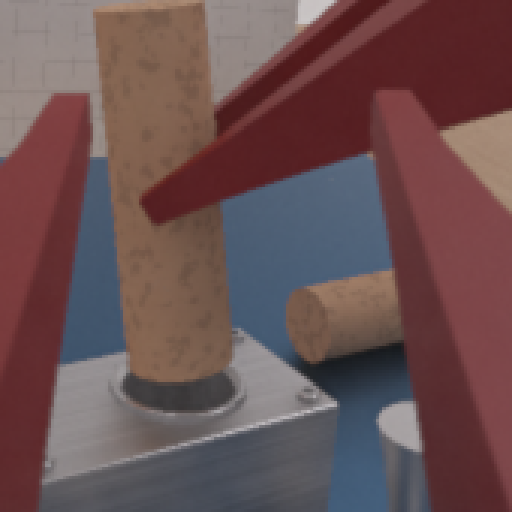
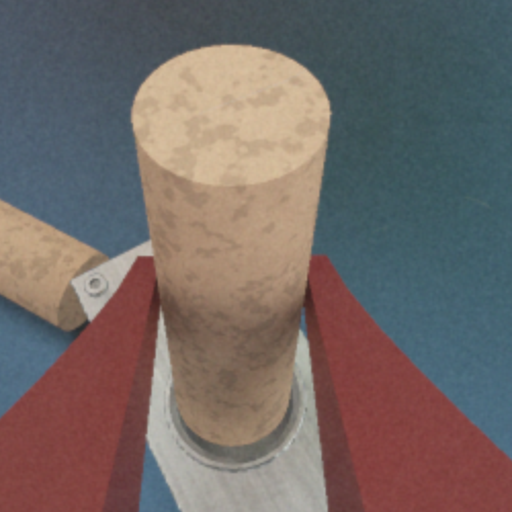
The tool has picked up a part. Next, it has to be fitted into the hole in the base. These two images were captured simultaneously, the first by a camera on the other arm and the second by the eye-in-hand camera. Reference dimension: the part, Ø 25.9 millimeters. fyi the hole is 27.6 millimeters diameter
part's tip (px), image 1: [181, 359]
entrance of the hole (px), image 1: [179, 379]
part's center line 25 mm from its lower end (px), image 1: [172, 262]
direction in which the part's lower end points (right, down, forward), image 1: [0.08, 0.98, 0.16]
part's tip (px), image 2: [232, 391]
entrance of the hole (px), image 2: [234, 397]
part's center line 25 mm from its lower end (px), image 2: [232, 338]
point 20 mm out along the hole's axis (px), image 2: [227, 371]
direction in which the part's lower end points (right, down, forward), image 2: [0.01, 0.57, 0.82]
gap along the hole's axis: 5.3 mm
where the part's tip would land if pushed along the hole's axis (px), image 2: [234, 397]
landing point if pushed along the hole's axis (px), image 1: [179, 379]
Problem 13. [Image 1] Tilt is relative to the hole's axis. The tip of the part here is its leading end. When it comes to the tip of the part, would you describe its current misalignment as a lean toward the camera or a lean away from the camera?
Toward
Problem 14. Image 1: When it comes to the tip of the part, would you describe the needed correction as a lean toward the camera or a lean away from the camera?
Away
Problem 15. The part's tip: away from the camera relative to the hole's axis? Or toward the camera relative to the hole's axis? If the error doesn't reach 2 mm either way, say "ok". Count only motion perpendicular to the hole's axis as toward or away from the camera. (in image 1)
ok
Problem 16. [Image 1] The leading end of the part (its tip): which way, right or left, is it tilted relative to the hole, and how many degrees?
Right, 8.7°
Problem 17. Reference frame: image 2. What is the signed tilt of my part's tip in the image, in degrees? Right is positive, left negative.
-6.2°
